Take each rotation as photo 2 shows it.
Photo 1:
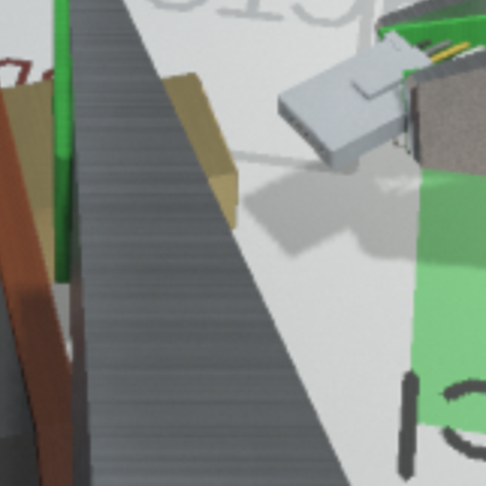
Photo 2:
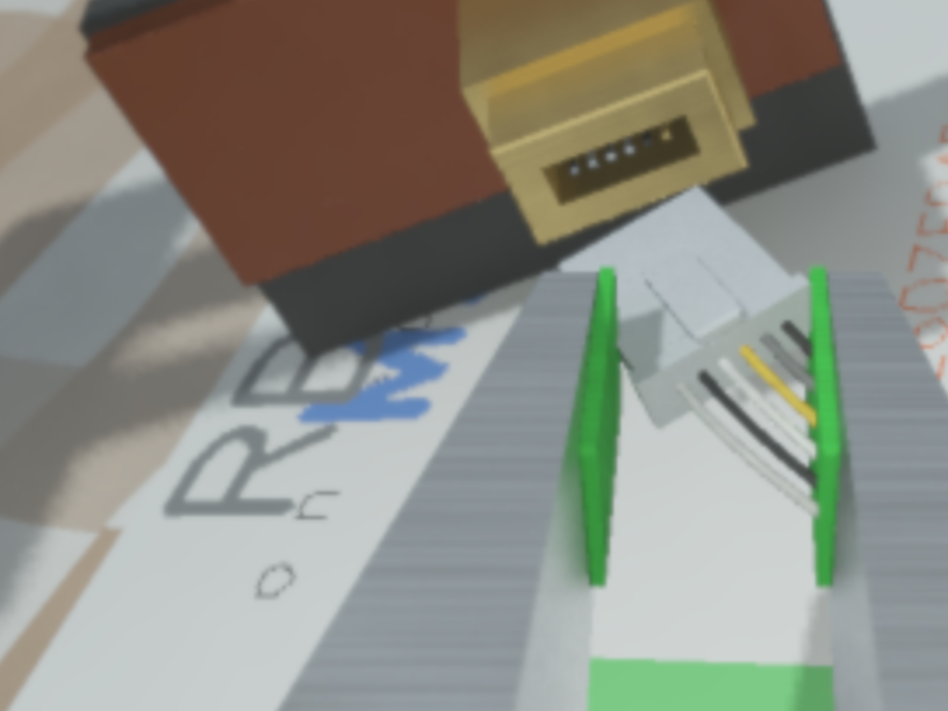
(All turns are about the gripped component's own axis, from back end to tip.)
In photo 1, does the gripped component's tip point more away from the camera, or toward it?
Toward
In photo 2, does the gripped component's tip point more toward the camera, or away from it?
Away
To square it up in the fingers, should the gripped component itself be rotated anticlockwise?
No
